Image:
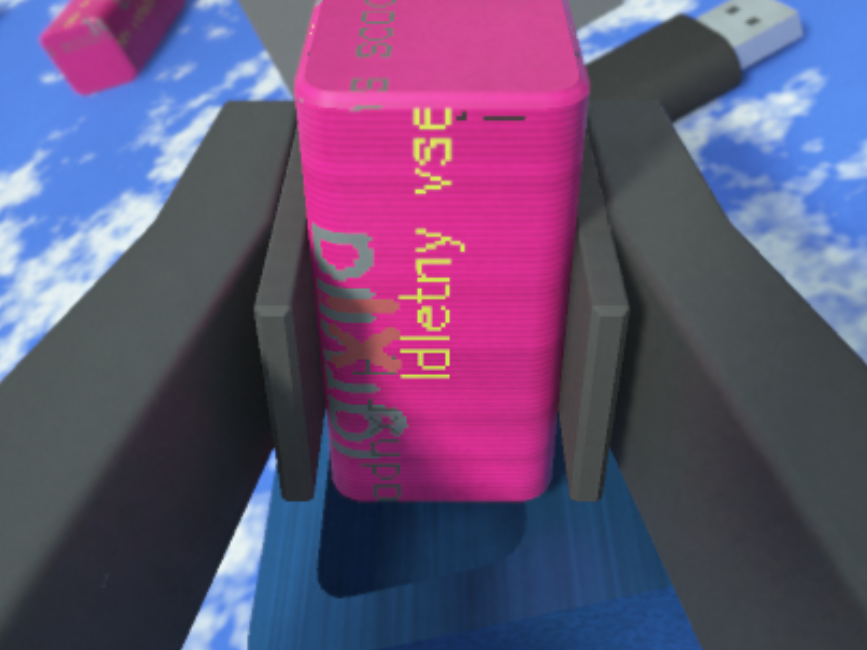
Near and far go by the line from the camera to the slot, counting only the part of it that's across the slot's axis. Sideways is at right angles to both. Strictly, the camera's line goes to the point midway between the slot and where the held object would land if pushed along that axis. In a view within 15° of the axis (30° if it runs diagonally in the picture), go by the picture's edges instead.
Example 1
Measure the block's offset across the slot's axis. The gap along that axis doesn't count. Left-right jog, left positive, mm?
5 mm
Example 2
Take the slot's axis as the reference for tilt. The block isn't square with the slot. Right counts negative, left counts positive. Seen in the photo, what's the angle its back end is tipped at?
-20°
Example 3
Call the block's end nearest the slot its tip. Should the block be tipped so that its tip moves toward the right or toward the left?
Its tip should move toward the right.
